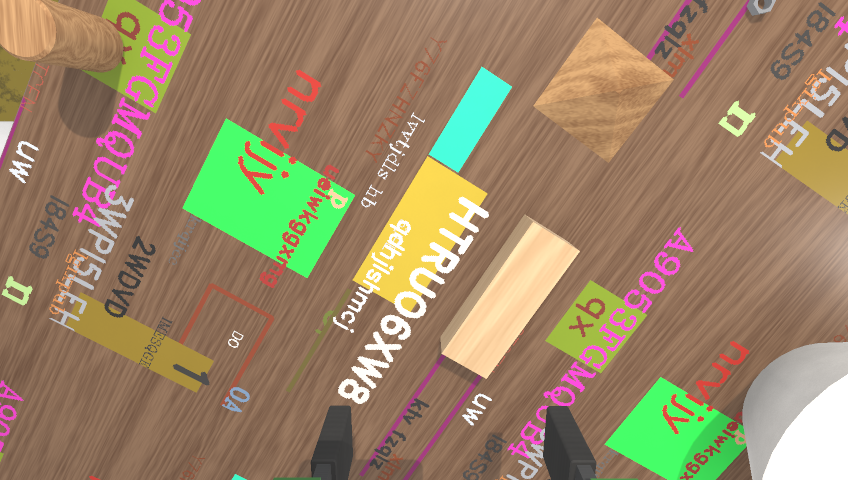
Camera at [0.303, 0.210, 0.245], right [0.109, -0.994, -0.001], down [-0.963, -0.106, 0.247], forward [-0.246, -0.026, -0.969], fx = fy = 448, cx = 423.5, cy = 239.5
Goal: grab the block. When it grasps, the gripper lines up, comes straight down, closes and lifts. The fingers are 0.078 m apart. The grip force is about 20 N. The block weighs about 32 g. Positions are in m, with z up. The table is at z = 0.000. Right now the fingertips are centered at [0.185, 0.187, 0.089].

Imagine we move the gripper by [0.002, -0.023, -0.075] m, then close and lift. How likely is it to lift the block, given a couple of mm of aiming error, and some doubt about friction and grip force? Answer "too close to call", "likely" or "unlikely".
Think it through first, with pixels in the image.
Open fingertips: [413, 344] and [550, 345]
Their height above the table: 0.013 m
Way in: clear.
The fingers overlap it by 0.007 m from their tips.
Width at the pads: 0.042 m
Once gripped, the pads press on it head-on.
Weight: about 32 g
Center of mass: [505, 297], 0.032 m horizontally from the middle of where it's gripped
The pads can hold that.
Answer: likely

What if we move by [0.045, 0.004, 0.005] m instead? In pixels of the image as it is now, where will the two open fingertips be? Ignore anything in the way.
[347, 335] and [558, 335]

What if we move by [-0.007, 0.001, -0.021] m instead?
[355, 414] and [527, 415]
